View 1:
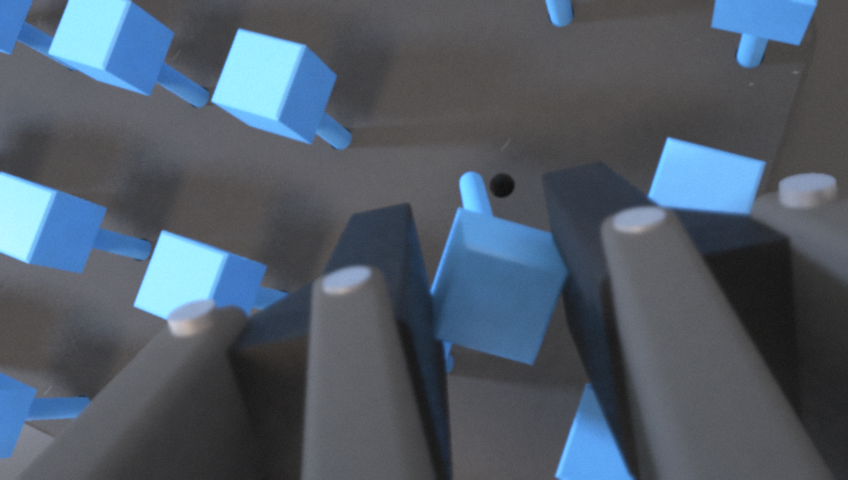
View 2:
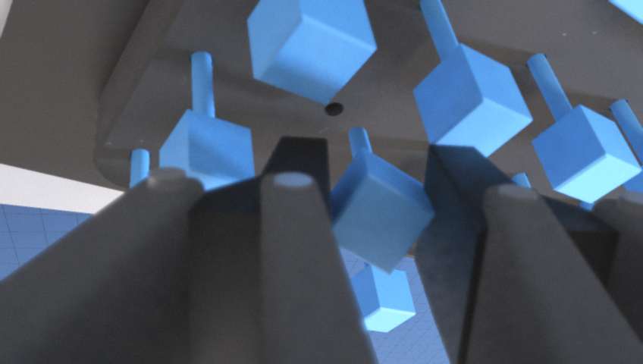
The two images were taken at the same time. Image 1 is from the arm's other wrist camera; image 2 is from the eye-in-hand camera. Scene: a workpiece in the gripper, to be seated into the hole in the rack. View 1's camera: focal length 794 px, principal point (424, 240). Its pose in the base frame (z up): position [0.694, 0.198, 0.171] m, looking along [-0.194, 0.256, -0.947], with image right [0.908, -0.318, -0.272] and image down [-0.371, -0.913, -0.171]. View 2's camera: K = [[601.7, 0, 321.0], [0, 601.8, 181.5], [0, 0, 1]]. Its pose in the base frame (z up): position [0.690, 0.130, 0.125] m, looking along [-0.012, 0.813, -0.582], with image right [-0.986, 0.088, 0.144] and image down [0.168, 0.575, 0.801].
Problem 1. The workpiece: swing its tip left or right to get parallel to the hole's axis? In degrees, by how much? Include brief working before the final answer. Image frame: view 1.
Tip at (471, 183)
50 mm back along its center line: (497, 296)
If it were straight, that would be at (384, 86)
The difference has a component of 95.0 px right
At about 7.82 px/mm, that's 95.0 / 7.82 = 12.1 mm
Its tail end leans asin(12.1 / 50) = 14° that way, so its tip points left
=> right, 14°
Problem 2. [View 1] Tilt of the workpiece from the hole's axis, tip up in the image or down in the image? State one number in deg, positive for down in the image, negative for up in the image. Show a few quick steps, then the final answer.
Tip at (471, 183)
50 mm back along its center line: (497, 296)
If it were straight, that would be at (384, 86)
The difference has a component of 199.9 px down in the image
At about 7.85 px/mm, that's 199.9 / 7.85 = 25.5 mm
Its tail end leans asin(25.5 / 50) = 31° that way, so its tip points up in the image
=> -31
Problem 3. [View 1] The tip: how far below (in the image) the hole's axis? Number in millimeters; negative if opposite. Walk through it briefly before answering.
Tip at (471, 183), hole at (502, 185)
Gap along the axis ≈ 9.5 mm
Pushed straight in, it lands at (482, 194)
Its miss has a component of 8.1 px down in the image
Scale that way ≈ 5.01 px/mm
Offset = 8.1 / 5.01 = 1.6 mm
=> 1.6
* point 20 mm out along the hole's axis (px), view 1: (481, 157)
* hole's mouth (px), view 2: (334, 109)
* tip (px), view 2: (357, 134)
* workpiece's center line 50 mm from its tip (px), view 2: (377, 218)
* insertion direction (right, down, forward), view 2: [-0.14, -0.80, 0.58]
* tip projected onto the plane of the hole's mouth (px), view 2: (350, 106)
